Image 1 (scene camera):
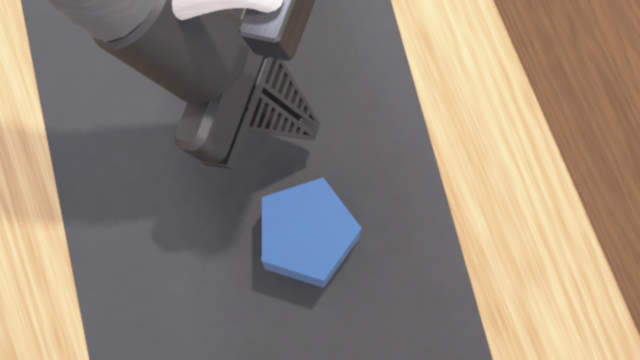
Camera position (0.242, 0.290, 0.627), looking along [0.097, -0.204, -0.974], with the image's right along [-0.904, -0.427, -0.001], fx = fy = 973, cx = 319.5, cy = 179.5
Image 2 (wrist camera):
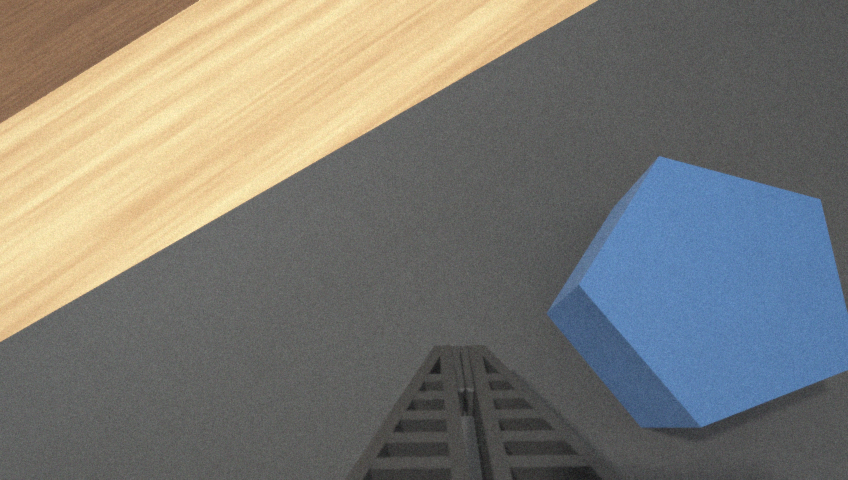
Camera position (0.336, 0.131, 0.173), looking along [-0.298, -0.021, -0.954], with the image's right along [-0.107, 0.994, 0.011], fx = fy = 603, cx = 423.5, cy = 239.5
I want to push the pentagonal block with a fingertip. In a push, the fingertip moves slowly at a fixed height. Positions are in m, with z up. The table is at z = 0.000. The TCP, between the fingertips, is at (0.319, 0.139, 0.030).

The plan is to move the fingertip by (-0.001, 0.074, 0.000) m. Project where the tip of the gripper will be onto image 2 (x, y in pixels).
(777, 386)

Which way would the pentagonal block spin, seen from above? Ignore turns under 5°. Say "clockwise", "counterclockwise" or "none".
counterclockwise

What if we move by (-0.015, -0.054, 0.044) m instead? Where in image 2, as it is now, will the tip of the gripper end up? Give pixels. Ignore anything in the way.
(173, 206)
